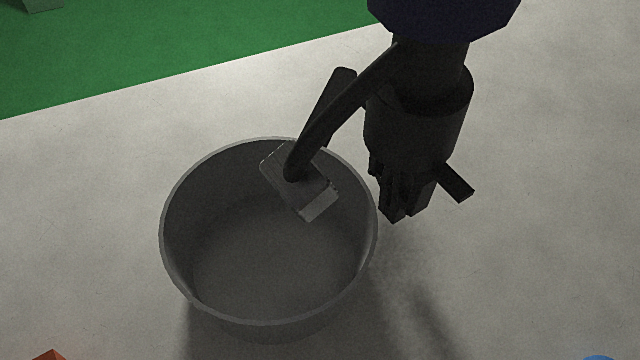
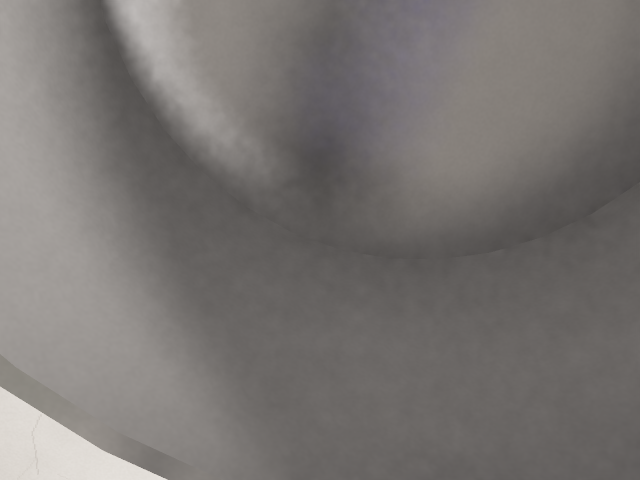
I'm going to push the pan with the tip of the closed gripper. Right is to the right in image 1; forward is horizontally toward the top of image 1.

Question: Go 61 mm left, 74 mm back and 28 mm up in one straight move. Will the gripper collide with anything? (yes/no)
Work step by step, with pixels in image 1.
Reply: Path of the gripper's tip: (391, 212) to (317, 280)
Height above the table: 30 mm to 57 mm
After 9 mm, a finger hits the pan at (363, 180).
Answer: yes
